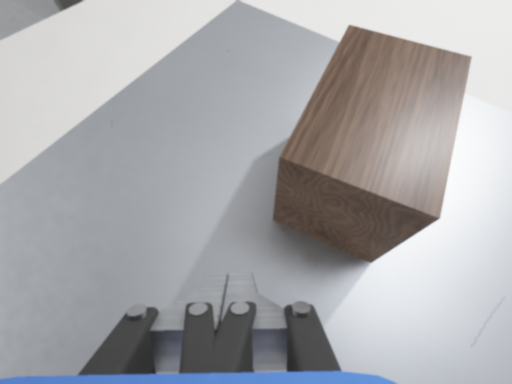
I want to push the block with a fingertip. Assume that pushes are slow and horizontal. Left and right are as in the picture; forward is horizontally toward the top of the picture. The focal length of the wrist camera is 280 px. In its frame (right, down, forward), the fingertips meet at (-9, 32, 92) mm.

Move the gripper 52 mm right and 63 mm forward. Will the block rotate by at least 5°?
No.

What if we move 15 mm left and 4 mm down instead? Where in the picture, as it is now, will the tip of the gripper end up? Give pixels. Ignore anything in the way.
(186, 290)

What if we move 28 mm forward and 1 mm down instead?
(232, 210)

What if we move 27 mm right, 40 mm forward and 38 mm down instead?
(292, 217)

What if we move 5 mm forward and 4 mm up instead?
(228, 272)
